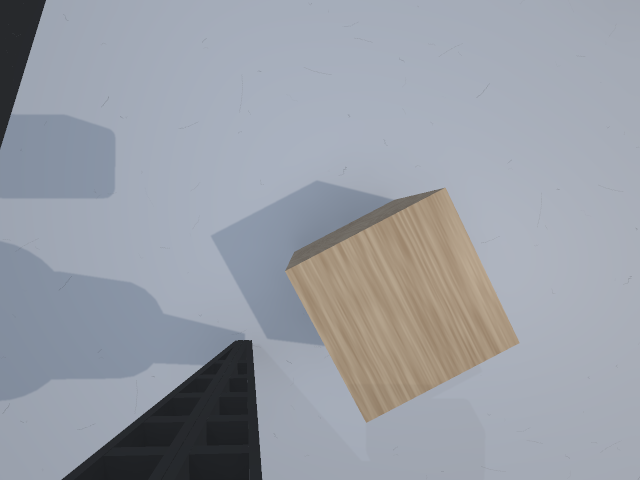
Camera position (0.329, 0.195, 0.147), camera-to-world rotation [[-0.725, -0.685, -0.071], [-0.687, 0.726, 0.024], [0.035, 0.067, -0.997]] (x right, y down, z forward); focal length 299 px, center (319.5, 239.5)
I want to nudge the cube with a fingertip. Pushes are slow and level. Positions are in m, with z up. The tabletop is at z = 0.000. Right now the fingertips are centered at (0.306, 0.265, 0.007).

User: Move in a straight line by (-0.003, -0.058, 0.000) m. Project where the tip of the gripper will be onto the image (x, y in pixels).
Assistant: (331, 274)

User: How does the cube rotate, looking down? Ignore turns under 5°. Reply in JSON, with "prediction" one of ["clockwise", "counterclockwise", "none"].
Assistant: {"prediction": "clockwise"}
